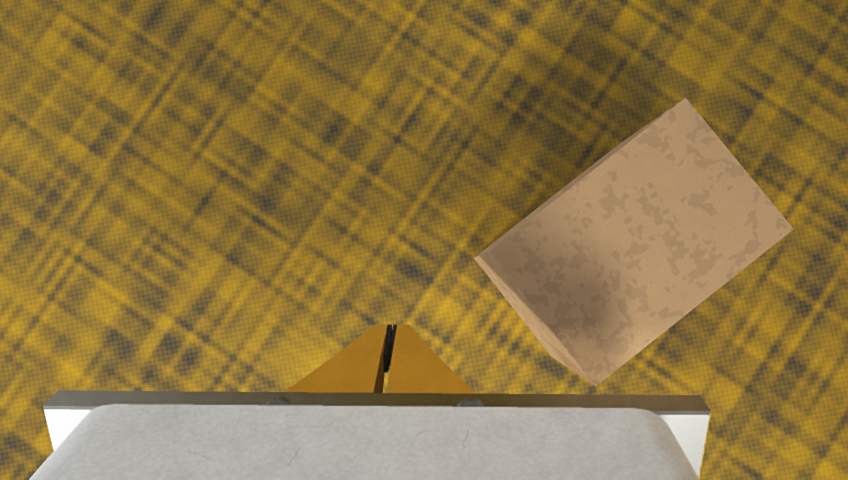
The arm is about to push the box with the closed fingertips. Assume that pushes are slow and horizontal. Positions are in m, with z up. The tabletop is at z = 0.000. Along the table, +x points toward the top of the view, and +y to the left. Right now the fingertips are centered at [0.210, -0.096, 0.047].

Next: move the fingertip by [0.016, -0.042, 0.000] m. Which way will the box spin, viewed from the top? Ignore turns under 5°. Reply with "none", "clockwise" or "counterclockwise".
none
